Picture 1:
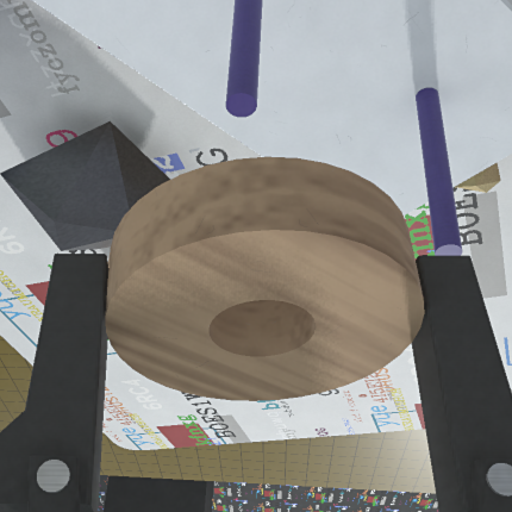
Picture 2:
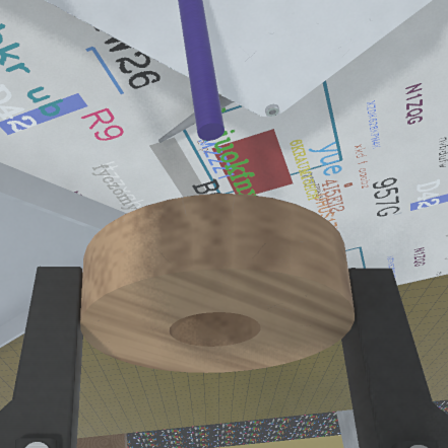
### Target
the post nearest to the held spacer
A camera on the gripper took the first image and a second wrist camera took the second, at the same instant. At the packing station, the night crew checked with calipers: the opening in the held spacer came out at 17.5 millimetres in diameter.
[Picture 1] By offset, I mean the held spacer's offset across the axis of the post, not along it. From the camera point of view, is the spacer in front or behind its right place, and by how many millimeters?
Behind, 3.5 mm
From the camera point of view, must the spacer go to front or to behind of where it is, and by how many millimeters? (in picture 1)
To front, 3.5 mm
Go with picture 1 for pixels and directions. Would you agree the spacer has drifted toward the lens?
No
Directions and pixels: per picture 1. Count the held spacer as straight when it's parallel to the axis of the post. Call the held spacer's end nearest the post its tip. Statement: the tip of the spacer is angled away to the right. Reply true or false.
false
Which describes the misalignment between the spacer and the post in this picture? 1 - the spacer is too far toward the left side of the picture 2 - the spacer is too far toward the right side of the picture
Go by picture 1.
2
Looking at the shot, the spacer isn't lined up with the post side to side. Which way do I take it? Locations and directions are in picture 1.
Left
